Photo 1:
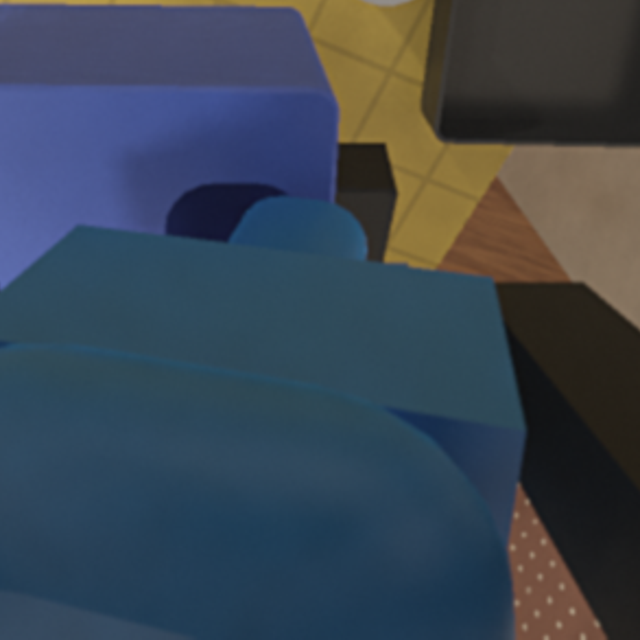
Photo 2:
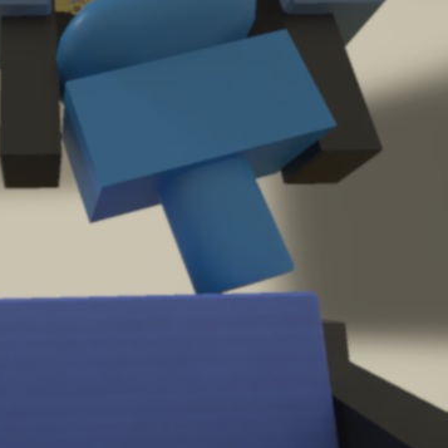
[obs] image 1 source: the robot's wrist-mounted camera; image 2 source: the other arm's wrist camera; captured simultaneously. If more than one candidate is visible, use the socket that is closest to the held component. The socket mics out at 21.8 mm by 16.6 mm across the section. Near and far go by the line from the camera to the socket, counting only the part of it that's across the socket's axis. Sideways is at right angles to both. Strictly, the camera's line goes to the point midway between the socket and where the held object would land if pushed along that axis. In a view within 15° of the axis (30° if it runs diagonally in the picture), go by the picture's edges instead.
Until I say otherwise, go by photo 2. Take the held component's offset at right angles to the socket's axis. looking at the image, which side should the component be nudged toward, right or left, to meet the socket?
left
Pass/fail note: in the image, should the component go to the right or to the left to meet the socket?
To the left
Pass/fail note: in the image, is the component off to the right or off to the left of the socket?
Off to the right
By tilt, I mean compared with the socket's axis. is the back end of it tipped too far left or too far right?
left
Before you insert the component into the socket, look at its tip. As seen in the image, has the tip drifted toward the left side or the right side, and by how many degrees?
The right side, 15 degrees
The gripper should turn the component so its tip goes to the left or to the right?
So the tip goes to the left.
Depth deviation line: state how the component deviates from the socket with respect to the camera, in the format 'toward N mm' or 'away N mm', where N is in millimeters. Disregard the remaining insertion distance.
away 4.4 mm
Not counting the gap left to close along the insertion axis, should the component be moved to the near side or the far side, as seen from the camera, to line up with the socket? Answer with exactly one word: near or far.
near
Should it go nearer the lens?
Yes
